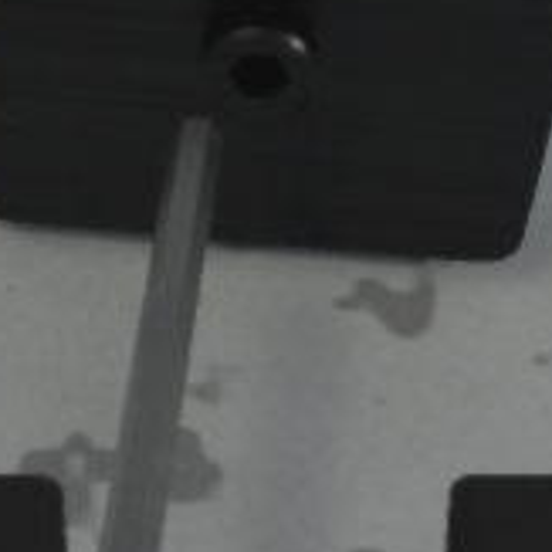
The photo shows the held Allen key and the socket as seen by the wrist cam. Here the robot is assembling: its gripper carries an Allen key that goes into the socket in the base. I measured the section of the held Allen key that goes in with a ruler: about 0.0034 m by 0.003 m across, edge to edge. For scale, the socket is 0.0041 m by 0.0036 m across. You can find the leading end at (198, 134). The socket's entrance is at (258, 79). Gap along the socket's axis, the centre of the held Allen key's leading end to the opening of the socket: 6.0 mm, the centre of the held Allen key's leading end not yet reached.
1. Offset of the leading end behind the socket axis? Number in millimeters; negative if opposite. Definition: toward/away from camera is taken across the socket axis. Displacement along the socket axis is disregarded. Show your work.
Leading end at (198, 134), socket at (258, 79)
Gap along the axis ≈ 6.0 mm
Pushed straight in, it lands at (201, 81)
Its miss has a component of 3.6 px away from the viewer
Scale that way ≈ 11.8 px/mm
Offset = 3.6 / 11.8 = 0.3 mm
Answer: +0.3
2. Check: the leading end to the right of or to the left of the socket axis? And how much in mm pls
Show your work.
Leading end at (198, 134), socket at (258, 79)
Gap along the axis ≈ 6.0 mm
Pushed straight in, it lands at (201, 81)
Its miss has a component of 57.5 px to the left
Scale that way ≈ 14.42 px/mm
Offset = 57.5 / 14.42 = 4.0 mm
Answer: 4.0 mm left
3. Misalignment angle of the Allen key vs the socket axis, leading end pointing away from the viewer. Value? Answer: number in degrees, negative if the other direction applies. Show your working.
Leading end at (198, 134)
30 mm back along its center line: (145, 451)
If it were straight, that would be at (181, 454)
The difference has a component of 1.0 px toward the viewer
At about 12.1 px/mm, that's 1.0 / 12.1 = 0.1 mm
Its back end leans asin(0.1 / 30) = 0° that way
Answer: 0
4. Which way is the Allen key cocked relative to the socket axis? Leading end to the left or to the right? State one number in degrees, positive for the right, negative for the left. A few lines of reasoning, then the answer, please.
Leading end at (198, 134)
30 mm back along its center line: (145, 451)
If it were straight, that would be at (181, 454)
The difference has a component of 35.7 px to the left
At about 17.41 px/mm, that's 35.7 / 17.41 = 2.1 mm
Its back end leans asin(2.1 / 30) = 4° that way, so its leading end points to the right
Answer: +4
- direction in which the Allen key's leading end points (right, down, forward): [0.09, -0.70, 0.71]
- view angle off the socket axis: 36°
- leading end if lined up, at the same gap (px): (257, 133)
